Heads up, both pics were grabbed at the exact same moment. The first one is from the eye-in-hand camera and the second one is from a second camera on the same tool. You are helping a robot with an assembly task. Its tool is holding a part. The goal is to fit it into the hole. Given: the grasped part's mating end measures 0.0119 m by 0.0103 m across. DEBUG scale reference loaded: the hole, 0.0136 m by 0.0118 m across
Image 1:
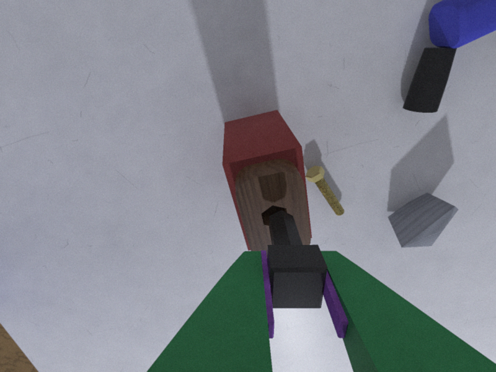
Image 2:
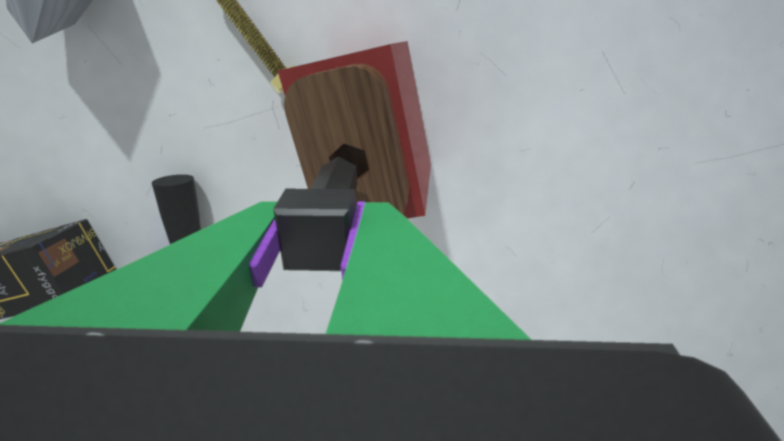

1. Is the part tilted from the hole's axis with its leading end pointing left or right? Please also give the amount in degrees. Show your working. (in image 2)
Leading end at (340, 174)
30 mm back along its center line: (321, 223)
If it were straight, that would be at (313, 210)
The difference has a component of 6.9 px right
At about 4.03 px/mm, that's 6.9 / 4.03 = 1.7 mm
Its tail end leans asin(1.7 / 30) = 3° that way, so its leading end points left
Final answer: left, 3°
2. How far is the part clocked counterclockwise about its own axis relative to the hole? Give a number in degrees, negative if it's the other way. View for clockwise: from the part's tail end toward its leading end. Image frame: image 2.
-12
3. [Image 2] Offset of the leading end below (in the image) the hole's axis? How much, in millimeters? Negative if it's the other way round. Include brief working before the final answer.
Leading end at (340, 174), hole at (349, 164)
Gap along the axis ≈ 5.3 mm
Pushed straight in, it lands at (343, 169)
Its miss has a component of 5.2 px down in the image
Scale that way ≈ 3.09 px/mm
Offset = 5.2 / 3.09 = 1.7 mm
Final answer: 1.7
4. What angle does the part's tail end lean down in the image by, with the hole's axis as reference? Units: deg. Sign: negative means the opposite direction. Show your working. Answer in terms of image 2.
Leading end at (340, 174)
30 mm back along its center line: (321, 223)
If it were straight, that would be at (313, 210)
The difference has a component of 13.4 px down in the image
At about 3.82 px/mm, that's 13.4 / 3.82 = 3.5 mm
Its tail end leans asin(3.5 / 30) = 7° that way, so its leading end points up in the image
Final answer: 7
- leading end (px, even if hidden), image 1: (280, 220)
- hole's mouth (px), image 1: (274, 216)
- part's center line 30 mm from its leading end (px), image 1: (292, 269)
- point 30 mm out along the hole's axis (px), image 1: (287, 268)
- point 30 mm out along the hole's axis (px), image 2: (325, 196)
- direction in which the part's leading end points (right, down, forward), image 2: [0.05, -0.49, 0.87]
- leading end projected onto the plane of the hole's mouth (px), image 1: (278, 213)
